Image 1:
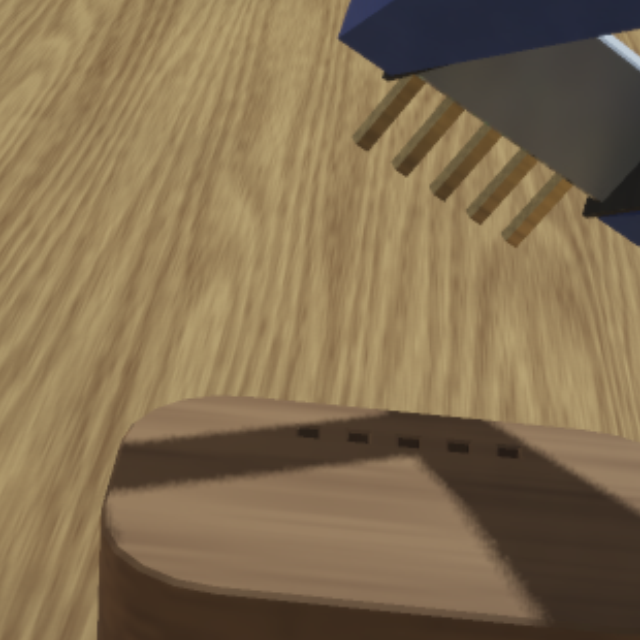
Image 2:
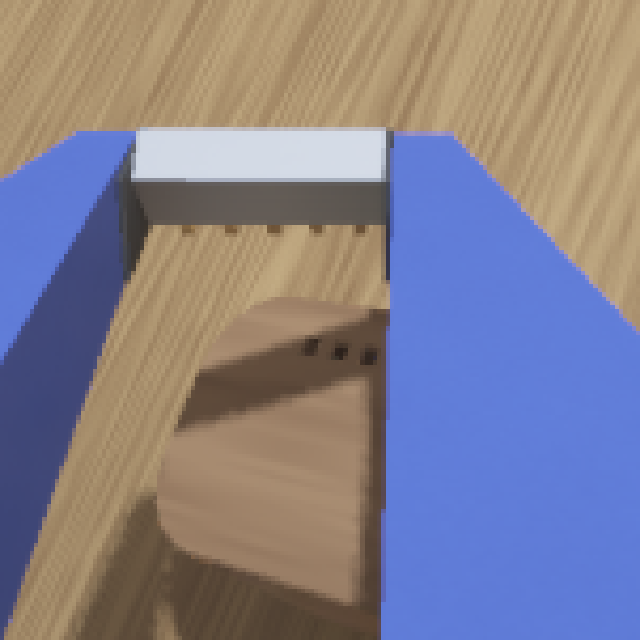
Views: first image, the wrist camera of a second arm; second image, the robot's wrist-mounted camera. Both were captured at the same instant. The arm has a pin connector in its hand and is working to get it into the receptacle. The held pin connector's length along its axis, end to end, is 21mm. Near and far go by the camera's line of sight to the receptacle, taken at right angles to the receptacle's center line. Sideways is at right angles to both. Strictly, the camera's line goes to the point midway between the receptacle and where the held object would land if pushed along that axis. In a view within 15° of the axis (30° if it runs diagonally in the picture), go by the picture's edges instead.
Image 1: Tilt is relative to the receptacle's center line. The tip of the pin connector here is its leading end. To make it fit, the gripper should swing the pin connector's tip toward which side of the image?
Right
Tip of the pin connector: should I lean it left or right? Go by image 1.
Right.
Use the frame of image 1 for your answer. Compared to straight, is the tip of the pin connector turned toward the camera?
Yes
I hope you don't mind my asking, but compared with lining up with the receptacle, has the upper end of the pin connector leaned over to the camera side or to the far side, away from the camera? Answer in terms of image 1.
Far side
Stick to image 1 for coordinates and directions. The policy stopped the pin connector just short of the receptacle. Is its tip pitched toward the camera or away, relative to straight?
Its tip is pitched toward the camera.
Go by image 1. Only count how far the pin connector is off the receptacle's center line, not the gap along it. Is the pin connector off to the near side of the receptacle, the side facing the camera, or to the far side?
far
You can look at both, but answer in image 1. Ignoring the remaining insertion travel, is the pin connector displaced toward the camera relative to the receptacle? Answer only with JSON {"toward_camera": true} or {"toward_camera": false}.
{"toward_camera": false}
